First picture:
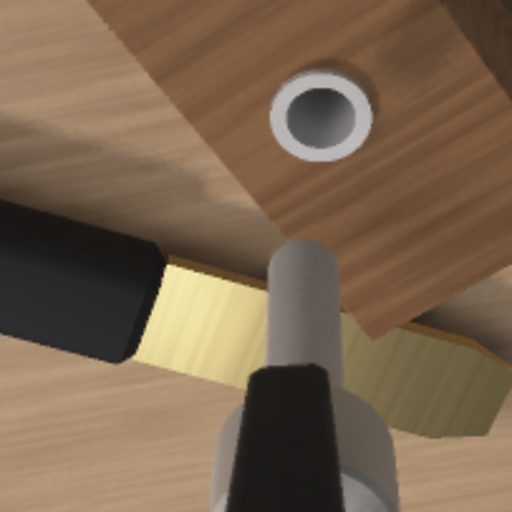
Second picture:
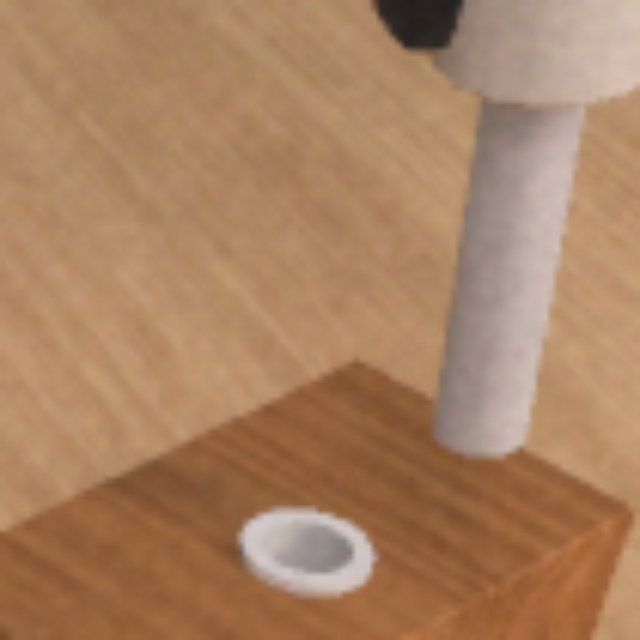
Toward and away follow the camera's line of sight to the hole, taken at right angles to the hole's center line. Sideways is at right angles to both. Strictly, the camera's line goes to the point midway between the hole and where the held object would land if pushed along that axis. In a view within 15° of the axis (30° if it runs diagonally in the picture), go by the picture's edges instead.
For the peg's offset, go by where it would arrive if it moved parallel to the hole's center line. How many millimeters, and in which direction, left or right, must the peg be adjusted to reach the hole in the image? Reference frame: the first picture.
2 mm, right
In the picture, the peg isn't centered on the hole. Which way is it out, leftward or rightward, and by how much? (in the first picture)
Leftward, 2 mm
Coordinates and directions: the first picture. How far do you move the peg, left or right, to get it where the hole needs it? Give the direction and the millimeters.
2 mm right
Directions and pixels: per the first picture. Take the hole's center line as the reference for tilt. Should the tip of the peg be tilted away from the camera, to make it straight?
No
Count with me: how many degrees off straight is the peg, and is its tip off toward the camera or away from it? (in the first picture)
6 degrees, away from the camera.
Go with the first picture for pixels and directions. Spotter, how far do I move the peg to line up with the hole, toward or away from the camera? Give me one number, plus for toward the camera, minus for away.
+11 mm
